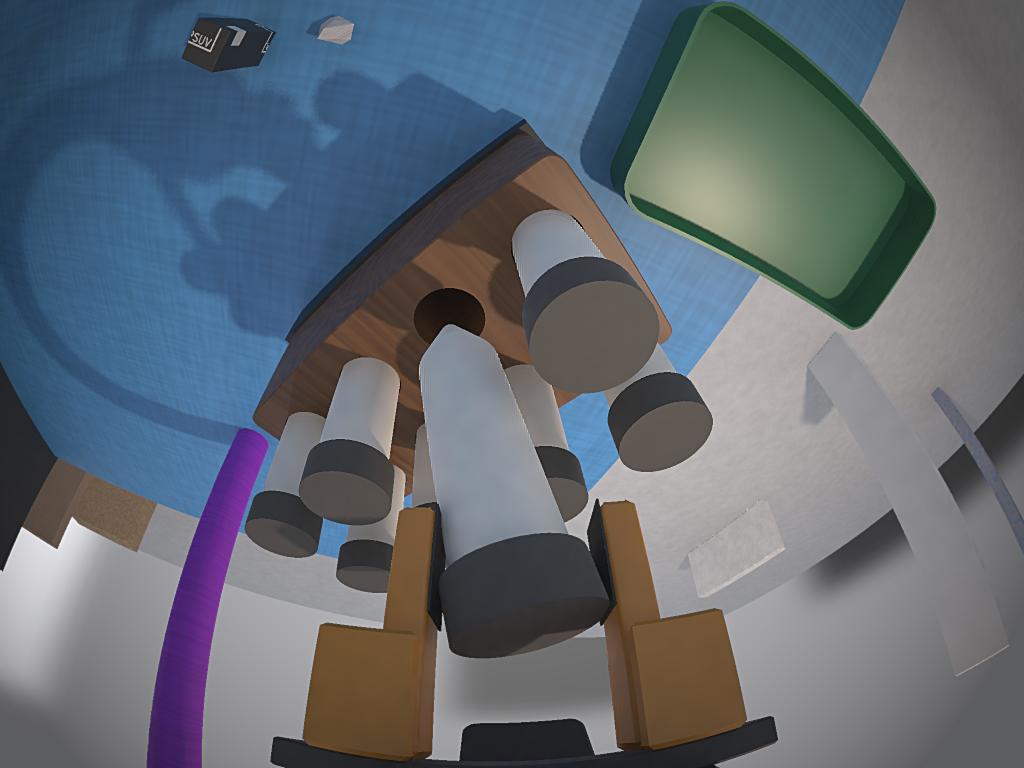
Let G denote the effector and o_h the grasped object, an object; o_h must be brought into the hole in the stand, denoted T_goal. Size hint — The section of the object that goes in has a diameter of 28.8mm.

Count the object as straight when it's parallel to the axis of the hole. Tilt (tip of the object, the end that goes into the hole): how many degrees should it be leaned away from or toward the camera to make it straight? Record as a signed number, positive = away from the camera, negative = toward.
-2°
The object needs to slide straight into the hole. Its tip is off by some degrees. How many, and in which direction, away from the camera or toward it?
2 degrees, away from the camera.
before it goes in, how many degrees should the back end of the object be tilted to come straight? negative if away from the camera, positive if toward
-2°
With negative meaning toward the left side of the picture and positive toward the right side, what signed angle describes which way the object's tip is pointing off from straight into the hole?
-8°
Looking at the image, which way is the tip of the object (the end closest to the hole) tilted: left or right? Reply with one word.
left
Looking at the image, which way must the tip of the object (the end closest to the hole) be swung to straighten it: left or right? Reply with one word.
right
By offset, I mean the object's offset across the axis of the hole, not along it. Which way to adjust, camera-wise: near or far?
Near.
